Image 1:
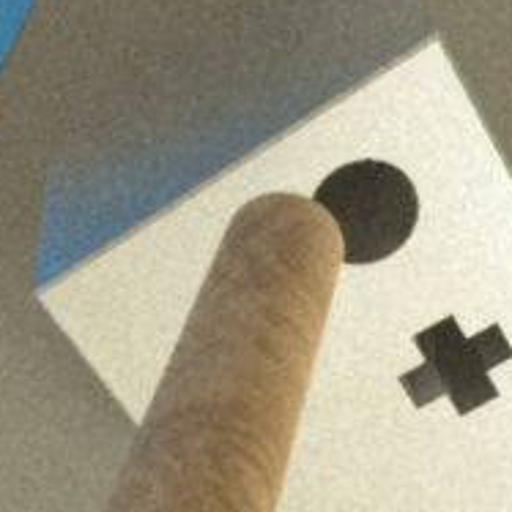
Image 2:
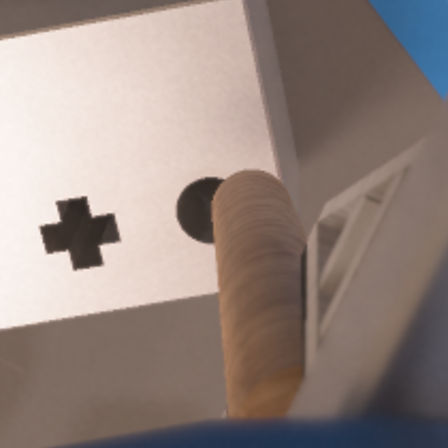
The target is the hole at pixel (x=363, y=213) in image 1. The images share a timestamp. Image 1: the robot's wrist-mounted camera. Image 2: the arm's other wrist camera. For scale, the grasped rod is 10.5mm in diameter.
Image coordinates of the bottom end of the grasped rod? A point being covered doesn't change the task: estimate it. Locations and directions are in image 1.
(284, 244)
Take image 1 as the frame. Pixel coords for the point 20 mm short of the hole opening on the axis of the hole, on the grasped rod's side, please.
(393, 304)
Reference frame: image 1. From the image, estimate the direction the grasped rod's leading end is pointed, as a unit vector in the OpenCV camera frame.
[0.22, -0.60, 0.77]
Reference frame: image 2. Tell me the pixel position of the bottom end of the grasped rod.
(251, 206)
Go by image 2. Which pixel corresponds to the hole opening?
(212, 210)
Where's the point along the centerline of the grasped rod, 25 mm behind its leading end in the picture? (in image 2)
(263, 255)
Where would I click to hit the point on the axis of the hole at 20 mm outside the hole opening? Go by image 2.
(202, 275)
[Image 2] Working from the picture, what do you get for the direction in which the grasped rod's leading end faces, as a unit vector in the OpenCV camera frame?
[-0.08, -0.06, 0.99]
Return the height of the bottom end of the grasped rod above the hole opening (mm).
14.1
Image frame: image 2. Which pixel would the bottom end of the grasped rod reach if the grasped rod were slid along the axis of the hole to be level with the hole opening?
(254, 166)
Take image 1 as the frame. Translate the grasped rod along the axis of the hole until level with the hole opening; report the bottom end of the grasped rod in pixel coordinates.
(272, 183)
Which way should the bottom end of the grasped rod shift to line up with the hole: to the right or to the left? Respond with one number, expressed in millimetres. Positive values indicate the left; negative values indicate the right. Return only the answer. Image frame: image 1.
-7.6
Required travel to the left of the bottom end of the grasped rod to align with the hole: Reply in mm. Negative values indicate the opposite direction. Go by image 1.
-7.6
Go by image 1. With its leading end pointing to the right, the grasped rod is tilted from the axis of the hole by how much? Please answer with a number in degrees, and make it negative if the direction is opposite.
12.1
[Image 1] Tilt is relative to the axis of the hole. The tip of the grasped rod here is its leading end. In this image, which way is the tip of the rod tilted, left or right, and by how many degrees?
Right, 12.1 degrees
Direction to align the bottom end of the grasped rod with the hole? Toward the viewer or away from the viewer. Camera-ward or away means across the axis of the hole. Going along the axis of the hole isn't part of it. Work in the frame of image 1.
away
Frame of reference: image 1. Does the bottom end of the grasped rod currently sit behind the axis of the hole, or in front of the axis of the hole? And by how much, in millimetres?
5.6 mm in front
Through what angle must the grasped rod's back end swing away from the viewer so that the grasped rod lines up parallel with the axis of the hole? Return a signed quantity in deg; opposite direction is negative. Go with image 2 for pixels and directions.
12.3
